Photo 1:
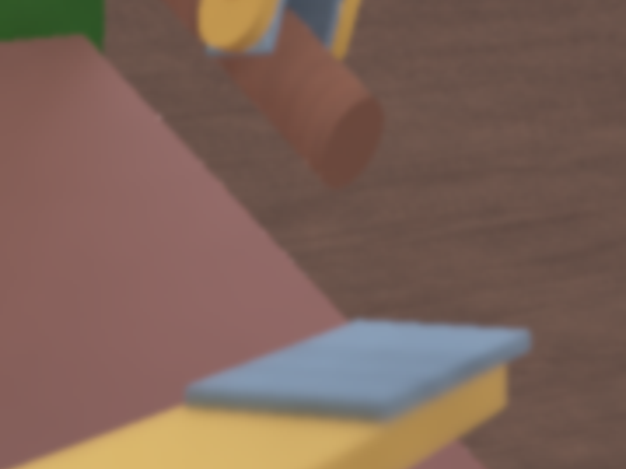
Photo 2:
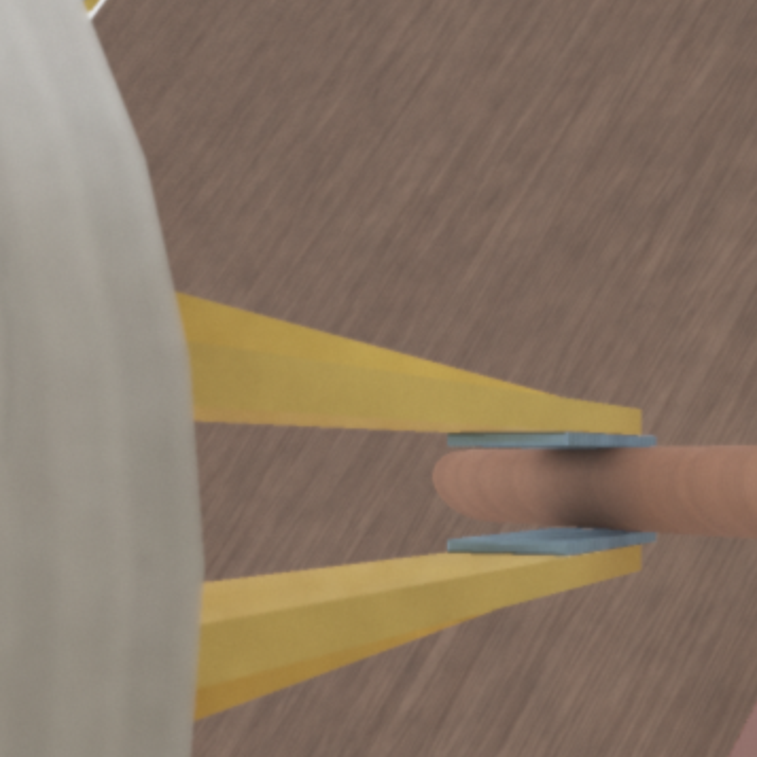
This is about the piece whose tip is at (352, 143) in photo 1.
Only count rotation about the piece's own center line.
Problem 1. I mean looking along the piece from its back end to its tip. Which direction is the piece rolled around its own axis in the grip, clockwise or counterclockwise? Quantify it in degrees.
clockwise, 17°

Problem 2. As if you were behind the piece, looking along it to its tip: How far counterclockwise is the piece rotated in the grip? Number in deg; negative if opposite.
-17

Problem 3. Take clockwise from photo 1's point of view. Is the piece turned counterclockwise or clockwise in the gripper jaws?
counterclockwise
